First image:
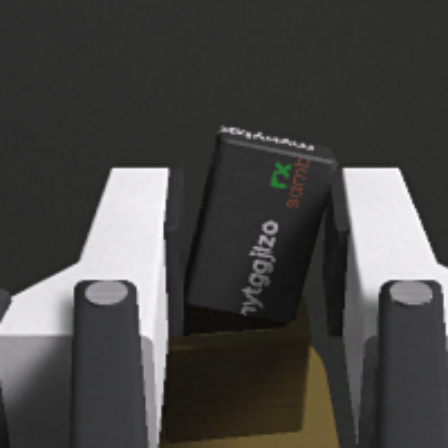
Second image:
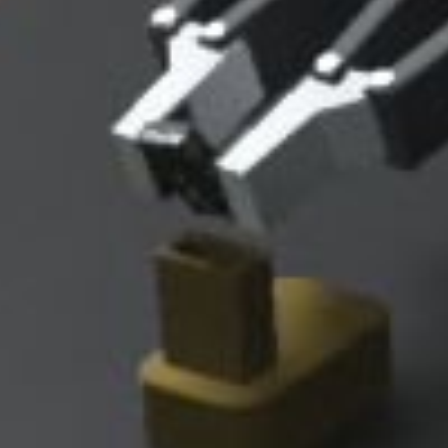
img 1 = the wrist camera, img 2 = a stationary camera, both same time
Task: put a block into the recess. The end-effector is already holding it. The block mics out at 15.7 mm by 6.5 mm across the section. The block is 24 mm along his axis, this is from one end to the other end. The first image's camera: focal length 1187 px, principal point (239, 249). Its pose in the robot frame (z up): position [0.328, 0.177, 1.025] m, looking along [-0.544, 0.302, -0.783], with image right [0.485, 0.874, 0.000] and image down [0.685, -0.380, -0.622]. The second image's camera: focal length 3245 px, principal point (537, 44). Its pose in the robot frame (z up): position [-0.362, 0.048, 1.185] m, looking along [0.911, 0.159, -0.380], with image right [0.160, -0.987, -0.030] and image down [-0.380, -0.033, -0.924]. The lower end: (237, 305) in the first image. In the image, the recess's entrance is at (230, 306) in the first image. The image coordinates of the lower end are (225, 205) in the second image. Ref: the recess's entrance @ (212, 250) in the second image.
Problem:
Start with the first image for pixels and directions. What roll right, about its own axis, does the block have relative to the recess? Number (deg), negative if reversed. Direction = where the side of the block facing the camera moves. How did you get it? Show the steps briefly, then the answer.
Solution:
Across its lower end, its midline runs from (181, 295) to (292, 315)
Matched to the recess, that would run from (181, 297) to (291, 313)
So it's rolled about 6° left
So: -6
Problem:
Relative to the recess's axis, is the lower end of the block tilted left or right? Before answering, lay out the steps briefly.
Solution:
Lower end at (237, 305)
20 mm back along its center line: (271, 169)
If it were straight, that would be at (236, 211)
The difference has a component of 36.0 px right
At about 7.83 px/mm, that's 36.0 / 7.83 = 4.6 mm
Its back end leans asin(4.6 / 20) = 13° that way, so its lower end points left
So: Left
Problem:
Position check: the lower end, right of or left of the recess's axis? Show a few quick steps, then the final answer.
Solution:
Lower end at (237, 305), recess at (230, 306)
Gap along the axis ≈ 8.2 mm
Pushed straight in, it lands at (237, 339)
Its miss has a component of 6.3 px right
Scale that way ≈ 6.94 px/mm
Offset = 6.3 / 6.94 = 0.9 mm
So: Right
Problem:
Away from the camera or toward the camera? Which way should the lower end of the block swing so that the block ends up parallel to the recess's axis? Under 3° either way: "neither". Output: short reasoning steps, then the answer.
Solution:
If it were straight, the block would be seen about 36° from end-on
It's seen about 67° from end-on
Its back end leans 67 - 36 = 31° away from the camera, so its lower end points toward the camera
So: Away
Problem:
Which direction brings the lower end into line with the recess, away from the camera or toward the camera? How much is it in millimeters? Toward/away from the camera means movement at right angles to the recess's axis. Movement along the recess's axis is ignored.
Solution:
Away, 5.8 mm
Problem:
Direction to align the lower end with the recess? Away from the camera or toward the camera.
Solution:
Away
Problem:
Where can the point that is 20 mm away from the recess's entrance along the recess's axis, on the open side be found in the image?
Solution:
(229, 218)
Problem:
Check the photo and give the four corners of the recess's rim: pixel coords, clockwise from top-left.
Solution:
(170, 289), (285, 280), (291, 323), (174, 333)
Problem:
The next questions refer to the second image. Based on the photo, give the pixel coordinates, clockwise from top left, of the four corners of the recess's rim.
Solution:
(169, 249), (192, 235), (255, 252), (233, 266)
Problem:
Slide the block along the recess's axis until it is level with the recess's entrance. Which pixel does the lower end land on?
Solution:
(227, 240)
